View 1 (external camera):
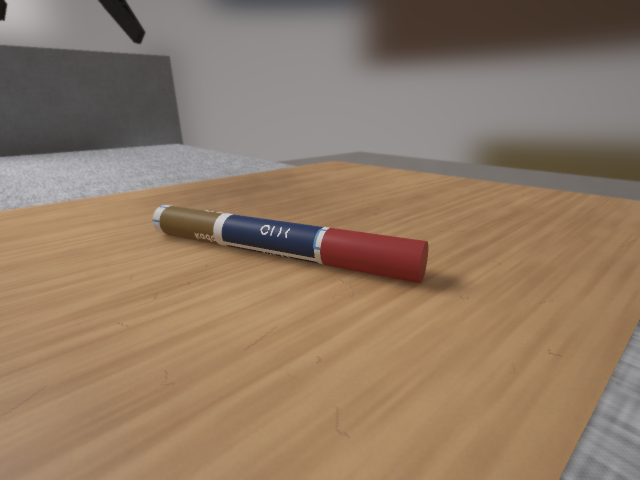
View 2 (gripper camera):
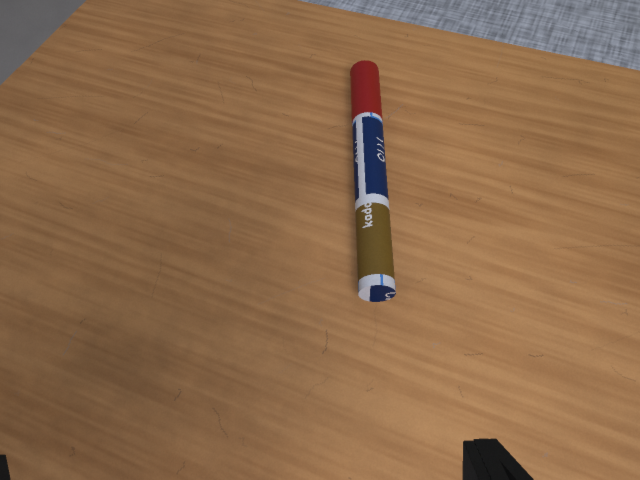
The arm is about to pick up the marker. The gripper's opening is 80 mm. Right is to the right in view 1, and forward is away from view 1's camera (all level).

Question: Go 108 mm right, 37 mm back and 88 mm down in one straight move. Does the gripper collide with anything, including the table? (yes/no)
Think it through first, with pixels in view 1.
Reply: Path of the gripper's tip: (81, 26) to (252, 172)
Height above the table: 115 mm to 28 mm
Nothing is in the way.
Answer: no
